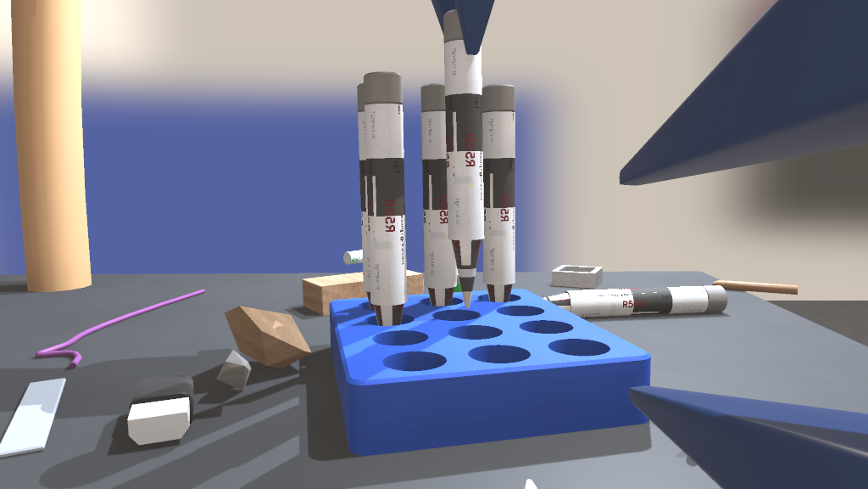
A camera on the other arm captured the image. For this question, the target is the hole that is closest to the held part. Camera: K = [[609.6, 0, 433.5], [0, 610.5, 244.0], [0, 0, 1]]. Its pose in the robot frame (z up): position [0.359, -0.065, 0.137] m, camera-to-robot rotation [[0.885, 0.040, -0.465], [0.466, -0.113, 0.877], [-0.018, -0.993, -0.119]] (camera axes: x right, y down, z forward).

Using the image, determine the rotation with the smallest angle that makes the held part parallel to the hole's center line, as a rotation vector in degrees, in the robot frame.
[1, 1, 0]
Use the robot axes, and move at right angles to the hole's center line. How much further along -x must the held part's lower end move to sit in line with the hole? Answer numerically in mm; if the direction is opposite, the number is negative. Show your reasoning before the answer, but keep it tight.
Move right ≈ -5.8 mm, along [0.90, 0.43, 0.00]
Move to the far side ≈ -0.1 mm, along [-0.43, 0.90, 0.00]
x: -5.8 × 0.9 + -0.1 × -0.43 = -5.2 mm
=> 5.2
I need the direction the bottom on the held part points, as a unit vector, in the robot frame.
[0.02, -0.02, -1.00]
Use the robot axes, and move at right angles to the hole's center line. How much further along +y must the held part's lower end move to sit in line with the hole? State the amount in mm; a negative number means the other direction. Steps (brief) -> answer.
Move right ≈ -5.8 mm, along [0.90, 0.43, 0.00]
Move to the far side ≈ -0.1 mm, along [-0.43, 0.90, 0.00]
y: -5.8 × 0.43 + -0.1 × 0.9 = -2.6 mm
=> -2.6
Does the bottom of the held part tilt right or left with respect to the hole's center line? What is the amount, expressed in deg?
0°
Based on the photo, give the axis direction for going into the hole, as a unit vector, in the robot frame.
[0.00, 0.00, -1.00]
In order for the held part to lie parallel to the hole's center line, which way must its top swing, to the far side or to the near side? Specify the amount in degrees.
1° to the near side
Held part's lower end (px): x=467, y=308
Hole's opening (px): x=456, y=315
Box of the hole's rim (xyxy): [431, 309, 480, 320]
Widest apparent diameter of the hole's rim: 49 px
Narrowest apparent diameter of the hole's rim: 11 px
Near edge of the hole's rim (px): x=456, y=321
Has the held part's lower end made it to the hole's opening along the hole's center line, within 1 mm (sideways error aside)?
No
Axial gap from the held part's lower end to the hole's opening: 3.6 mm
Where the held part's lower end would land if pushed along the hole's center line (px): x=467, y=314
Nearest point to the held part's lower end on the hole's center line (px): x=456, y=308
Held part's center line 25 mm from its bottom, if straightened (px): x=466, y=259
